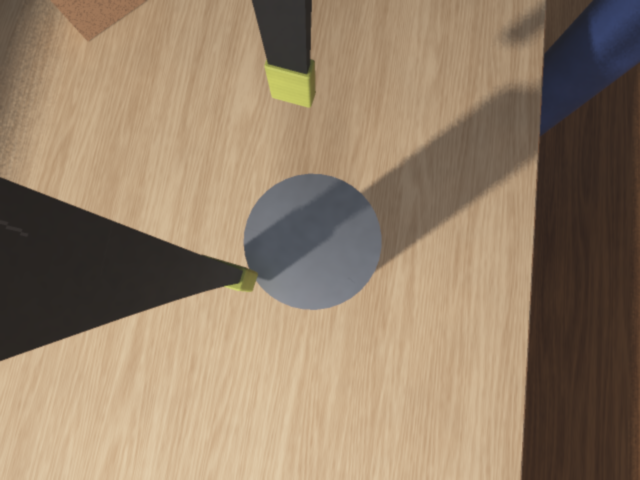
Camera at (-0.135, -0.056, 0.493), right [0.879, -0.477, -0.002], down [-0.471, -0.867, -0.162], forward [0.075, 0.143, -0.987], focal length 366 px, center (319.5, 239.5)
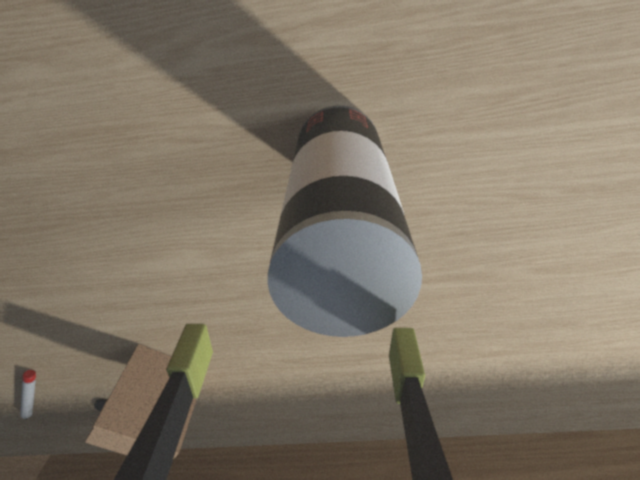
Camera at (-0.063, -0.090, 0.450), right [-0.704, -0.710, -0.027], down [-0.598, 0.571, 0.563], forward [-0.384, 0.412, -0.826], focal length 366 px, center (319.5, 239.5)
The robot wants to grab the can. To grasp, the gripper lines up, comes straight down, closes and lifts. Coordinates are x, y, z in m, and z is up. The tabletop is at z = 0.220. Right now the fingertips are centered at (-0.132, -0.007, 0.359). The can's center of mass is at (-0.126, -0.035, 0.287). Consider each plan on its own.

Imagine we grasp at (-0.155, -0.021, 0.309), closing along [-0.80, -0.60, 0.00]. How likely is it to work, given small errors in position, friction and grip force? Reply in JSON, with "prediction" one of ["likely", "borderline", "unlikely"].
{"prediction": "unlikely"}

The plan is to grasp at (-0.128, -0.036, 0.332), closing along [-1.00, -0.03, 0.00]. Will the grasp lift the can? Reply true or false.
true

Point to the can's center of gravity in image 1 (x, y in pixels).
(315, 259)

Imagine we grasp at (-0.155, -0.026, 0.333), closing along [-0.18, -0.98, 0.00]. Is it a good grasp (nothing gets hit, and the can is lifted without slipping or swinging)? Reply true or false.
false

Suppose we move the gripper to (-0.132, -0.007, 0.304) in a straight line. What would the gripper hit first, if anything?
The can

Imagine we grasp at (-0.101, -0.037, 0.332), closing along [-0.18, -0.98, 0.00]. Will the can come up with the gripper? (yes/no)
no

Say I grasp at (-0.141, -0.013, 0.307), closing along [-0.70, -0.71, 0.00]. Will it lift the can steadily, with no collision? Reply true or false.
false

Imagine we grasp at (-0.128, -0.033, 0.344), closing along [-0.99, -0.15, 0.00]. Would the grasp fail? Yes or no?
No

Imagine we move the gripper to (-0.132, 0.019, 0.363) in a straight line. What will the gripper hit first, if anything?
Nothing

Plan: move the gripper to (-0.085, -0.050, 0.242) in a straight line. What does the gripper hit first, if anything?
The can

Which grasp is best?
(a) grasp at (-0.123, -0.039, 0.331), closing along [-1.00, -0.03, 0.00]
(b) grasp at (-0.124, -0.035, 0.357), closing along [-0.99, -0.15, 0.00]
(a)

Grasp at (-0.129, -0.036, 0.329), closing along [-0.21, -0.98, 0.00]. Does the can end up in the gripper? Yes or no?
Yes

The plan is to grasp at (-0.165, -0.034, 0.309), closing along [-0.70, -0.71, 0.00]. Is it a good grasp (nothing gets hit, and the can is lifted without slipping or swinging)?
No

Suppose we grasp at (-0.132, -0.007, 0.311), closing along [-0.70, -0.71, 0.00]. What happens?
A finger hits the can on the way in.
